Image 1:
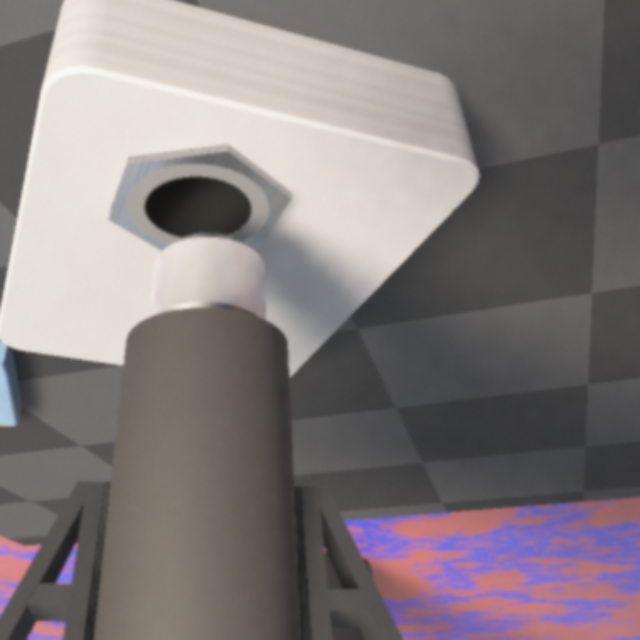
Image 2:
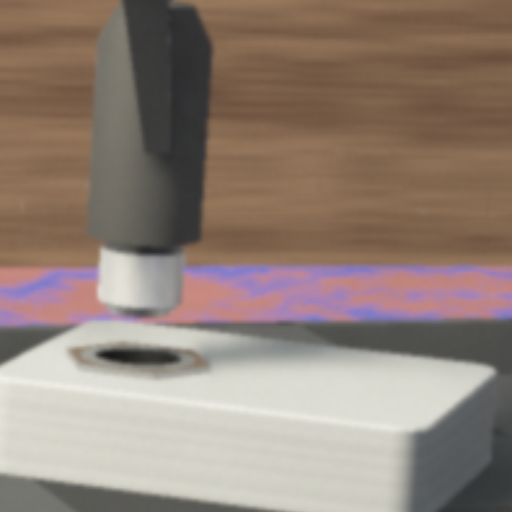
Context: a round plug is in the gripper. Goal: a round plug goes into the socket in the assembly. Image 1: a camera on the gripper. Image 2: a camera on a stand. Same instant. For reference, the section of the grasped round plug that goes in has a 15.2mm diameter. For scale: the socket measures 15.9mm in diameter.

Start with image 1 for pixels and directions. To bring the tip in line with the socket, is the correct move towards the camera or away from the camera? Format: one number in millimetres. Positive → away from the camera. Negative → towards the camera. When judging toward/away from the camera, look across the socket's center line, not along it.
0.3
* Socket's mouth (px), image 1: (198, 209)
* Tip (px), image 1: (210, 254)
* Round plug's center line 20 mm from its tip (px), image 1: (205, 392)
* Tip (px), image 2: (139, 312)
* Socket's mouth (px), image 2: (138, 357)
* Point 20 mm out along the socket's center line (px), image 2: (144, 248)
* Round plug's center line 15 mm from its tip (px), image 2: (144, 230)
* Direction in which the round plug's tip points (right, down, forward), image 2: [-0.06, 0.97, 0.23]
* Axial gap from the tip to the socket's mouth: 7.9 mm
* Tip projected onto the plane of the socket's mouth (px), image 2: (136, 354)
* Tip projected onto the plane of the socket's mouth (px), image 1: (211, 209)
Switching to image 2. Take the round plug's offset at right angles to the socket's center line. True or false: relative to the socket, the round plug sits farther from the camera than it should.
True
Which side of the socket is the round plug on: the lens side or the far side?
the far side
